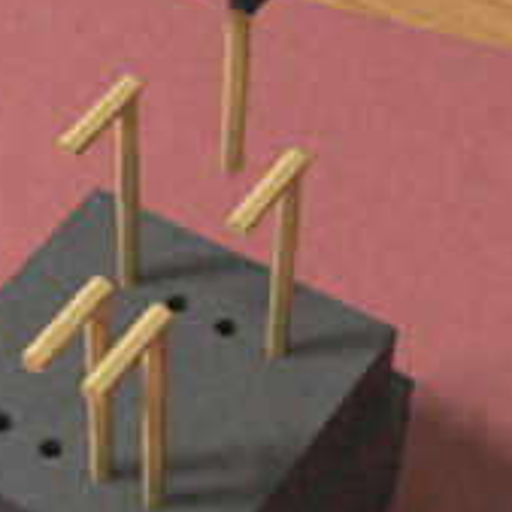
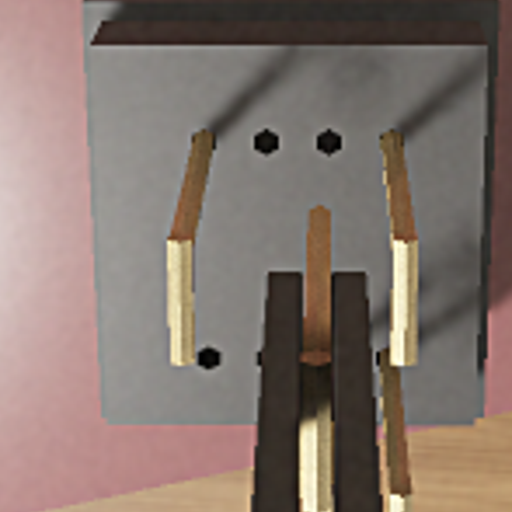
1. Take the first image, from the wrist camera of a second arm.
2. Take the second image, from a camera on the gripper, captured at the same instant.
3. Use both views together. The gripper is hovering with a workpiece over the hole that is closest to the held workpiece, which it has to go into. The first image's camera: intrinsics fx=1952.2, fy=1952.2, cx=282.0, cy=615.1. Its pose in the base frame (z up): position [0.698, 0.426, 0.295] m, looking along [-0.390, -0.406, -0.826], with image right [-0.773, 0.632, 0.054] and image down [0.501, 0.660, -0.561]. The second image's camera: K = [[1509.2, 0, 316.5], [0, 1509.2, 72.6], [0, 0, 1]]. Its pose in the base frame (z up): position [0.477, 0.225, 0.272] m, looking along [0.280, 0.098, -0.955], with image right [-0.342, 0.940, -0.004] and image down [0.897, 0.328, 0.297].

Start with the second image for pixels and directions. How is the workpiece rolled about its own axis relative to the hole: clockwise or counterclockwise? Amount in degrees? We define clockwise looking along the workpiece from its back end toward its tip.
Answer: Hard to tell from this view: somewhere between 11° clockwise and 27° counterclockwise. I'd look again from closer, or from another side.
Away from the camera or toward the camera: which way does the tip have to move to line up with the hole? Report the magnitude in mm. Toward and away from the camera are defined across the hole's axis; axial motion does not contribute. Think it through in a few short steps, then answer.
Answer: The second image: tip at x=319, y=216, hole at x=329, y=142
The first image: tip at x=231, y=168, hole at x=227, y=327
Let g be the gap along the axis, d the offset away from the second image's camera, and s the offset to the right in the second image
s ≈ -1.4 mm
In the second image it looks 10.0 mm out along the axis: 0.34 g + 0.94 d + 0.01 s = 10.0
In the first image it looks 24.4 mm out along the axis: 0.68 g - 0.64 d - 0.36 s = 24.4
Solving: g = 33.7 mm, d = -1.5 mm
So: Away, 1.5 mm
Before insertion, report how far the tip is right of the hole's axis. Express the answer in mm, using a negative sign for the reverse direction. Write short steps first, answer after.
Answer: Tip at x=319, y=216, hole at x=329, y=142
Gap along the axis ≈ 33.8 mm
Pushed straight in, it lands at x=320, y=132
Its miss has a component of 9.0 px left
Scale that way ≈ 6.37 px/mm
Offset = 9.0 / 6.37 = 1.4 mm
So: -1.4
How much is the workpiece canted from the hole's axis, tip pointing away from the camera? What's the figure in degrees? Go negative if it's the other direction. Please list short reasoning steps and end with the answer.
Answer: If it were straight, the workpiece would be seen about 23° from end-on
It's seen about 21° from end-on
Its back end leans 23 - 21 = 2° toward the camera, so its tip points away from the camera
So: 2
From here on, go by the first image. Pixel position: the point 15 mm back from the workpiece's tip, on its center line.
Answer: x=235, y=91
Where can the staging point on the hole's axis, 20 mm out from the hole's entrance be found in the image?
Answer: x=230, y=242
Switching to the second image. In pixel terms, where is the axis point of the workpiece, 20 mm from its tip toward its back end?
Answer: x=318, y=275
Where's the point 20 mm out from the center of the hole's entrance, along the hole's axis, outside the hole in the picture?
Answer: x=329, y=189
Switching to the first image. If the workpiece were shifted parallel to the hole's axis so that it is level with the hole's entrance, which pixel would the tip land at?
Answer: x=224, y=317
